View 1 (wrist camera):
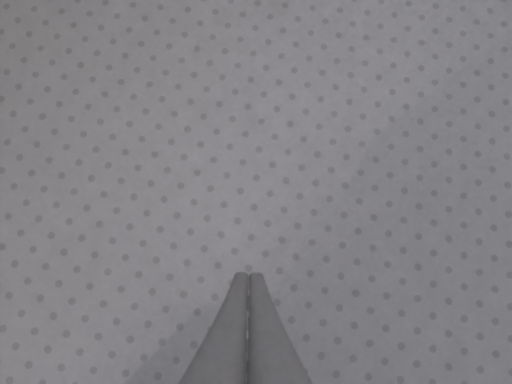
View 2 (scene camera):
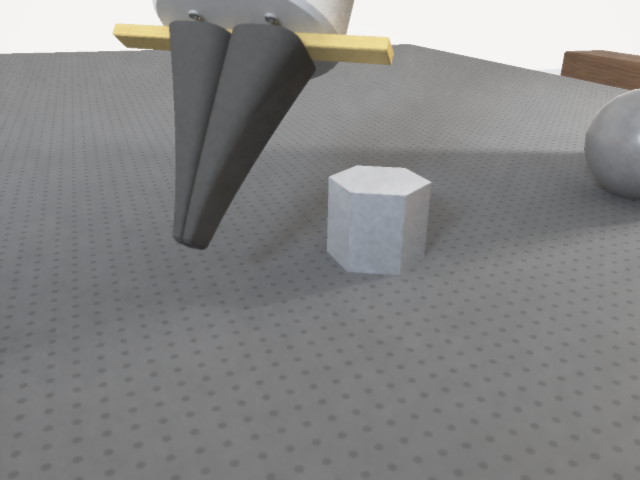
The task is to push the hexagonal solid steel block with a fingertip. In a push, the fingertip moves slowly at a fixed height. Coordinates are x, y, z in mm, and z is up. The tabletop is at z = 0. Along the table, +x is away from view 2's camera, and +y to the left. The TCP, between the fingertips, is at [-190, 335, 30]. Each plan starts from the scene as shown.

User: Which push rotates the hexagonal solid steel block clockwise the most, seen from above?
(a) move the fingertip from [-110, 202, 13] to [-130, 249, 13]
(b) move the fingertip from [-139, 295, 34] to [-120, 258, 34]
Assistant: (b)

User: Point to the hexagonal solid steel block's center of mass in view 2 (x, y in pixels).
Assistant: [377, 218]

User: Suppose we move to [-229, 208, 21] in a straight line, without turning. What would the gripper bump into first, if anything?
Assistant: Nothing

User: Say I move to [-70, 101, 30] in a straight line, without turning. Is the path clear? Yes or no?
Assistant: No
